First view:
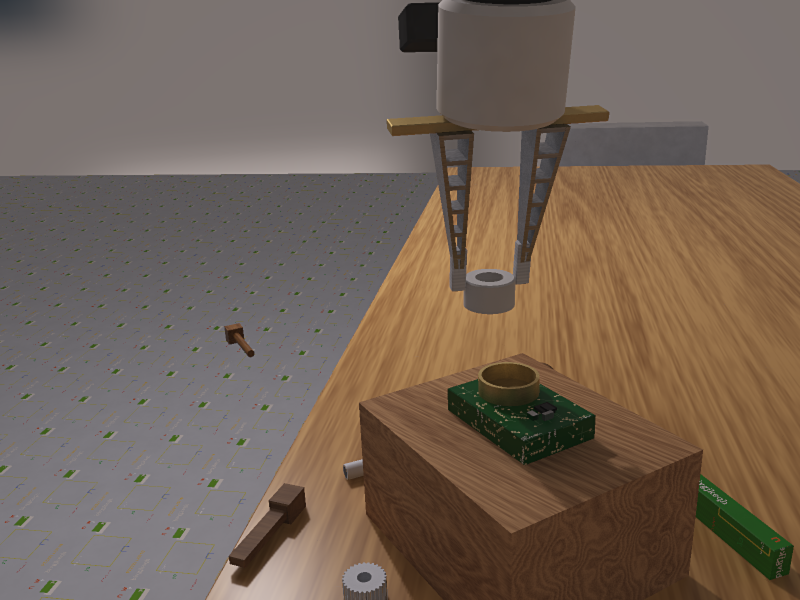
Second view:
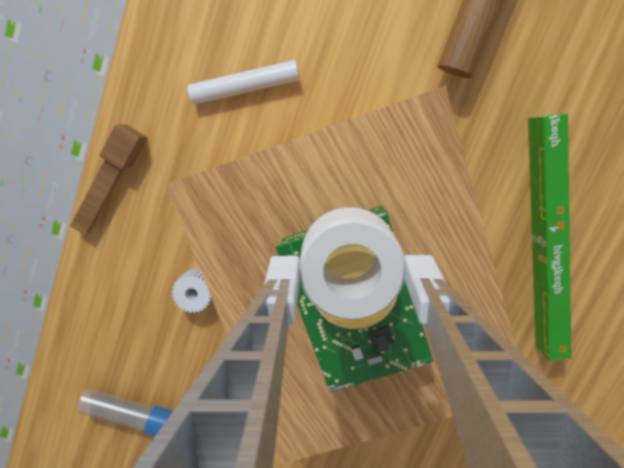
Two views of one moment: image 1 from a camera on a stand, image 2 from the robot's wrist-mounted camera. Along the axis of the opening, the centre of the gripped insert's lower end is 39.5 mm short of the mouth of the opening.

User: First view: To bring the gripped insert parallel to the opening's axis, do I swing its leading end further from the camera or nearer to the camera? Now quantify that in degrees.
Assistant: 2° nearer

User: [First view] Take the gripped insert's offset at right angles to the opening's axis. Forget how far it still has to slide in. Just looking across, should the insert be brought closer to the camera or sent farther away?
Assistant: closer

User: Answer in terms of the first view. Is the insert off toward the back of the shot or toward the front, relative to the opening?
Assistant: Toward the back
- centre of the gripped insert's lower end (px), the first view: (489, 304)
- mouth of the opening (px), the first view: (508, 374)
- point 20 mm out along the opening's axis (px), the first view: (509, 346)
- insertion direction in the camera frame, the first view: [0.04, 0.94, 0.35]
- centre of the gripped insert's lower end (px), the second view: (349, 254)
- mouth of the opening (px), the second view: (354, 288)
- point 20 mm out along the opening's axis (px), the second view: (357, 304)
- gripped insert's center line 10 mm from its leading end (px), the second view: (350, 262)
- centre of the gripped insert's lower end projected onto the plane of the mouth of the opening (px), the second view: (344, 230)
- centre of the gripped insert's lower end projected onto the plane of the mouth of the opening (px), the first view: (488, 359)
